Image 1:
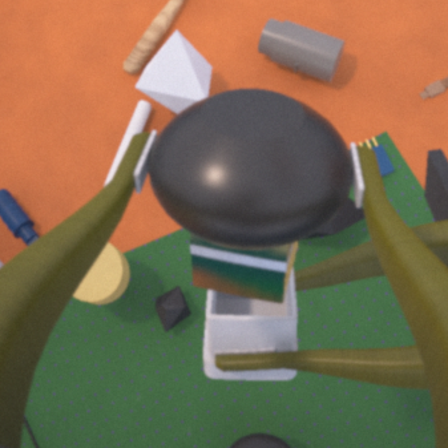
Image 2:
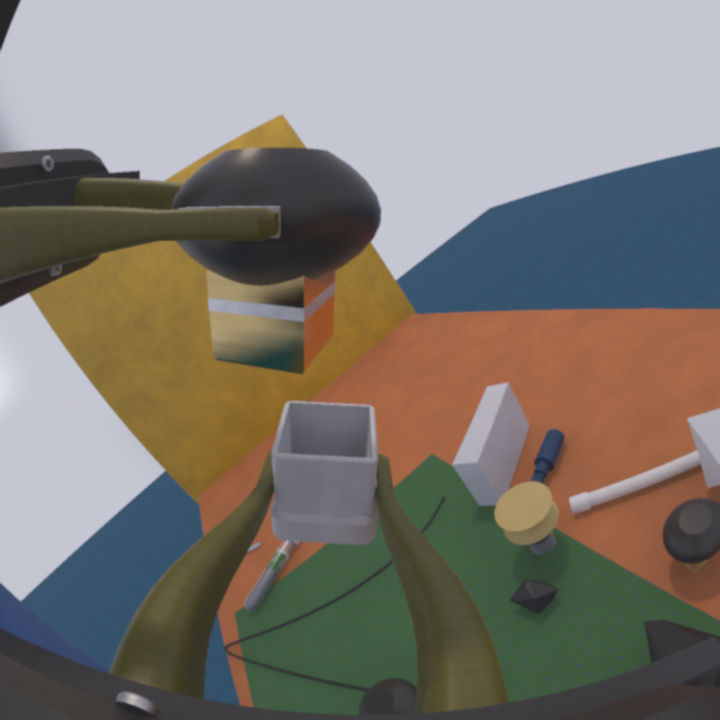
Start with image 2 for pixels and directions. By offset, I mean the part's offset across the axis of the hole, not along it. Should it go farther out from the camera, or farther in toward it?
Farther in toward the camera, 2.6 mm.
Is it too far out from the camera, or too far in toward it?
Too far out from the camera, 2.6 mm.
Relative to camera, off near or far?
Far
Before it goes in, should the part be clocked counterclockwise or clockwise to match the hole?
counterclockwise
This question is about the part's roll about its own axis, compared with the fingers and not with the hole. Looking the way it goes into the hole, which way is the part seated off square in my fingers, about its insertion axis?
Clockwise
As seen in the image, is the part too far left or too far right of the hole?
Too far left
